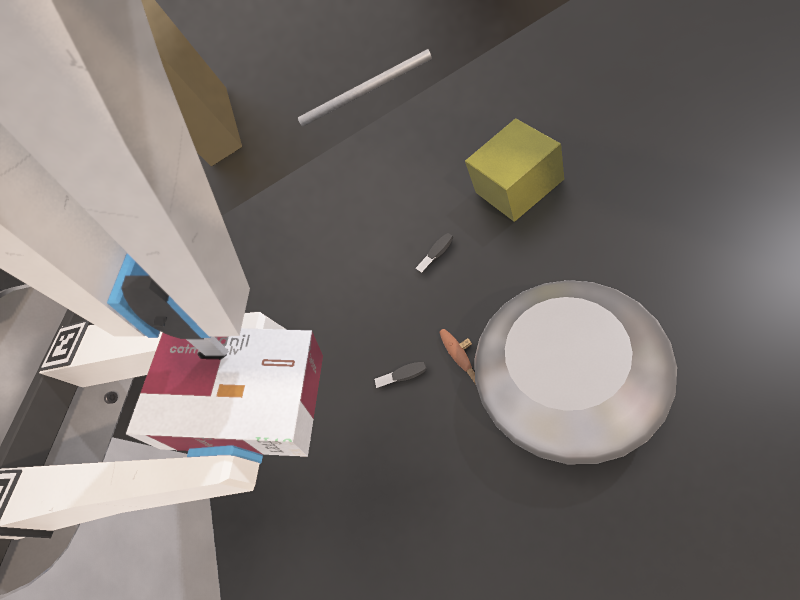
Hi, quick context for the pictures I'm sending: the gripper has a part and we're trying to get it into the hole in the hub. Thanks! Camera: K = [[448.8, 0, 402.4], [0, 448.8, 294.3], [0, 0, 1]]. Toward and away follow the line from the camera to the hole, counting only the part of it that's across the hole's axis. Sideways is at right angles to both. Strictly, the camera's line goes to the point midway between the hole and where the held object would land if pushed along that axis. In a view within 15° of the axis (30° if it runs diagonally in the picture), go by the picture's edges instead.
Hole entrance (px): (211, 355)
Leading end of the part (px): (215, 353)
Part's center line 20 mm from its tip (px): (178, 319)
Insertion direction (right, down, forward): [0.02, 0.51, 0.86]
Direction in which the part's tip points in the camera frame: [0.00, 0.45, 0.89]
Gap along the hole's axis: 1.8 mm
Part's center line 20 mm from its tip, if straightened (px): (177, 313)
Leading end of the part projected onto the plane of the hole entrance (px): (218, 356)

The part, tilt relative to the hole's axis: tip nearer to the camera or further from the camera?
Further

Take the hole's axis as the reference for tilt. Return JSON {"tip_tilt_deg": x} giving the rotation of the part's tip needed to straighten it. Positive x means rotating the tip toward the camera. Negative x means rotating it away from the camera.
{"tip_tilt_deg": 4}

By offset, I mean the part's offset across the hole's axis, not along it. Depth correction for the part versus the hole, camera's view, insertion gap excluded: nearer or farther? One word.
farther

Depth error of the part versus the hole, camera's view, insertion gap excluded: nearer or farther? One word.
nearer

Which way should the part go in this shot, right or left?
It should go left.
